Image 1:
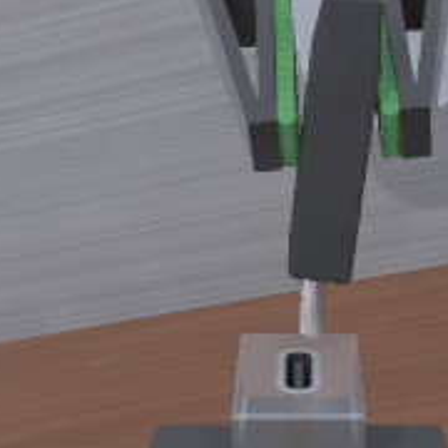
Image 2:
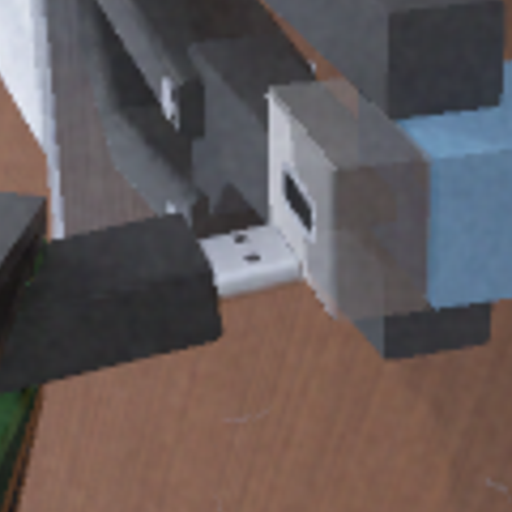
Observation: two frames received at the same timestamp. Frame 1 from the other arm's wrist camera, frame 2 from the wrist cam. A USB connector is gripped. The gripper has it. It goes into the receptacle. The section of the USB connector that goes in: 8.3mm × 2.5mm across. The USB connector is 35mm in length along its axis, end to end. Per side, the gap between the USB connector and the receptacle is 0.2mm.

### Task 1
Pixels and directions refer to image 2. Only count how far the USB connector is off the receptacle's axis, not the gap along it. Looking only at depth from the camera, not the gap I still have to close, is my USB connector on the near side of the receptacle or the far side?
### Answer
It's on the near side.
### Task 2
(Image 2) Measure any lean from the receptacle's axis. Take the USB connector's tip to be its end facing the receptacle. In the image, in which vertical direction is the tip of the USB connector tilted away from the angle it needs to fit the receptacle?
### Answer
Up
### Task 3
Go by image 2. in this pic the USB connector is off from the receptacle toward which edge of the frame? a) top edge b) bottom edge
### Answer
b
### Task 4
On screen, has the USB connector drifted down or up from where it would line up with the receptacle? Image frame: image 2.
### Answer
Down
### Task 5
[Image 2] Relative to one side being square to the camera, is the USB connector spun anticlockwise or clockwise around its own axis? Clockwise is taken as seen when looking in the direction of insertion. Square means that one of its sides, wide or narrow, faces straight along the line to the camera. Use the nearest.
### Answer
clockwise
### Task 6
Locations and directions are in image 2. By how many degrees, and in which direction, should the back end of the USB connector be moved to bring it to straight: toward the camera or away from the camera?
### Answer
2.8°, toward the camera
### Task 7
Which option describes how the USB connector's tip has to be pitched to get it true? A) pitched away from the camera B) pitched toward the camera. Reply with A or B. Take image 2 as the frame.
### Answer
A
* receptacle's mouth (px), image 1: (298,370)
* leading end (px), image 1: (310,321)
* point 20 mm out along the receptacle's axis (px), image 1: (298,188)
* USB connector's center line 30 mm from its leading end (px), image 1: (345,48)
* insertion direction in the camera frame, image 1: [0.00, 0.92, 0.38]
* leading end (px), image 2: (289,253)
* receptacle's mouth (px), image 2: (298,201)
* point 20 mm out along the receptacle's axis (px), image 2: (53,232)
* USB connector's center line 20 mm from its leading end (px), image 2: (37,312)
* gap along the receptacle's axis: 2.6 mm
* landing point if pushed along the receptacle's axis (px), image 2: (321,248)
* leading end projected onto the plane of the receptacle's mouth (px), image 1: (310,343)
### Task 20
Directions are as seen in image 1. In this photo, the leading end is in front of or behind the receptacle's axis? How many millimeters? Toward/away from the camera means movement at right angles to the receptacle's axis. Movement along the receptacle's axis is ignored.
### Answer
behind, 6.5 mm
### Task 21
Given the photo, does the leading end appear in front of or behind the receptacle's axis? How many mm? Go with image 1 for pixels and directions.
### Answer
behind, 6.5 mm
